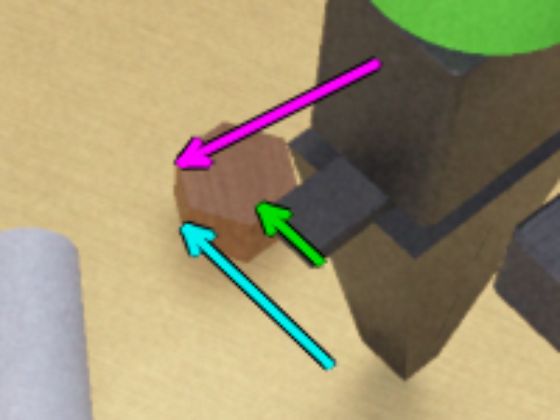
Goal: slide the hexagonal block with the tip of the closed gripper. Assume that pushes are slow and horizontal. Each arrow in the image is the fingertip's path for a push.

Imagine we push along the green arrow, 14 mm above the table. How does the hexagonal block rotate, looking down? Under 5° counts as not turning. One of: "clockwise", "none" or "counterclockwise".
none
